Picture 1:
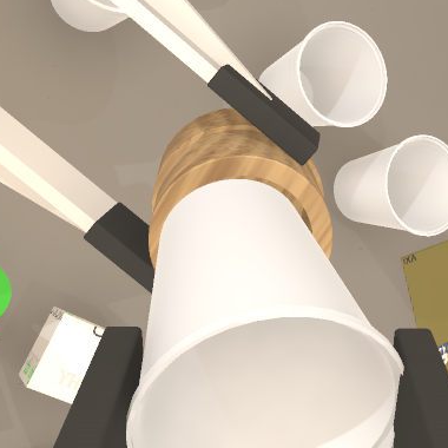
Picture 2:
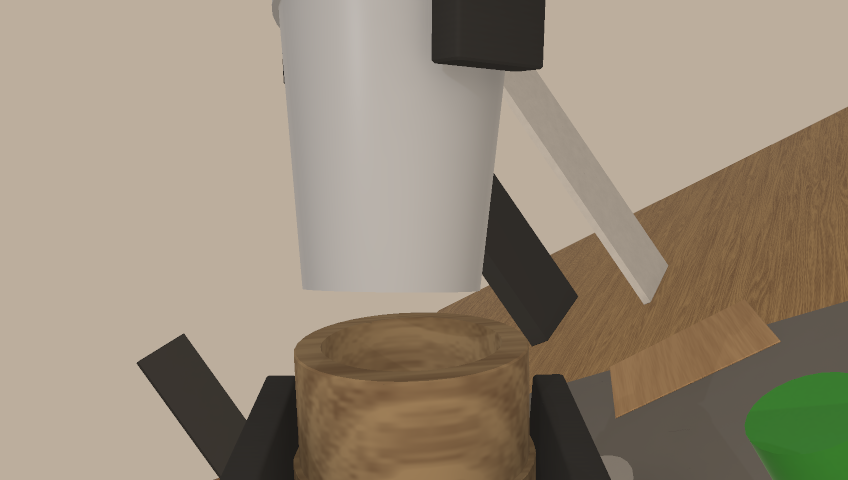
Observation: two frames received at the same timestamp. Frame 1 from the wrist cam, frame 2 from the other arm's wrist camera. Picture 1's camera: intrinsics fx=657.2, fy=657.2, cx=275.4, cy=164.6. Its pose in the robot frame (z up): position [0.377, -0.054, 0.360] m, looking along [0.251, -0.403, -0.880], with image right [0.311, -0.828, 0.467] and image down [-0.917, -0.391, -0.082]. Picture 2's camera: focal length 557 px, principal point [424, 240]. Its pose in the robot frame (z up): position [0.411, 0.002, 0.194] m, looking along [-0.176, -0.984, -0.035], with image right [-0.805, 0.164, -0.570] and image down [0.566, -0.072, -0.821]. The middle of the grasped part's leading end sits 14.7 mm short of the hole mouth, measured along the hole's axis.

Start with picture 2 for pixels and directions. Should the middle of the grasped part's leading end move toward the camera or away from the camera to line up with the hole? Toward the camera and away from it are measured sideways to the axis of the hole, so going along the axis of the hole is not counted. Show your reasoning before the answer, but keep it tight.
Picture 2: tip at [392, 289], hole at [411, 340]
Picture 1: tip at [232, 241], hole at [241, 242]
Let g be the gap along the axis, d the offset away from picture 2's camera, and s the offset to the right in picture 2
s ≈ -4.4 mm
In picture 2 it looks 12.0 mm out along the axis: 0.96 g + 0.29 d = 12.0
In picture 1 it looks -2.7 mm across the axis (right is positive): 0.76 d - 0.65 s = -2.7
Solving: g = 14.7 mm, d = -7.3 mm
Answer: away
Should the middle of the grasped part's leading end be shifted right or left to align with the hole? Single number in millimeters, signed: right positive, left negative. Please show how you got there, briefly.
Tip at [392, 289], hole at [411, 340]
Gap along the axis ≈ 14.7 mm
Pushed straight in, it lands at [394, 349]
Its miss has a component of 17.8 px left
Scale that way ≈ 4.07 px/mm
Offset = 17.8 / 4.07 = 4.4 mm
Answer: 4.4
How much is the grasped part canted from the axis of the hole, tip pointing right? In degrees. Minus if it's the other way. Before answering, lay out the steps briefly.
Tip at [392, 289]
50 mm back along its center line: [395, 81]
If it were straight, that would be at [384, 71]
The difference has a component of 10.0 px right
At about 4.28 px/mm, that's 10.0 / 4.28 = 2.3 mm
Its back end leans asin(2.3 / 50) = 3° that way, so its tip points left
Answer: -3
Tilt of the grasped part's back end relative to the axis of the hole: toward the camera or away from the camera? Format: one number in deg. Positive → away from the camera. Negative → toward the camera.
10
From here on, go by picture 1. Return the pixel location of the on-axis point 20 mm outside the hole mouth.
[243, 274]
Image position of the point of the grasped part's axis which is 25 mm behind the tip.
[244, 296]
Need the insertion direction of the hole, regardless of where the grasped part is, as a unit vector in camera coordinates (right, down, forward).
[-0.08, -0.34, 0.94]
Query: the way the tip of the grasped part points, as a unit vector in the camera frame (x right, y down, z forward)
[-0.18, -0.46, 0.87]
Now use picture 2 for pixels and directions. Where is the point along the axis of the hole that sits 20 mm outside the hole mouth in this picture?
[409, 261]
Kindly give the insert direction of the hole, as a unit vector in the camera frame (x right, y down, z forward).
[0.03, 0.99, 0.11]
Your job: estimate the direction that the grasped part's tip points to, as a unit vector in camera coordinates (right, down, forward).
[-0.01, 1.00, -0.06]
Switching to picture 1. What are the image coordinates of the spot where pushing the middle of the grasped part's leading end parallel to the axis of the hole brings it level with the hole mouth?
[231, 220]
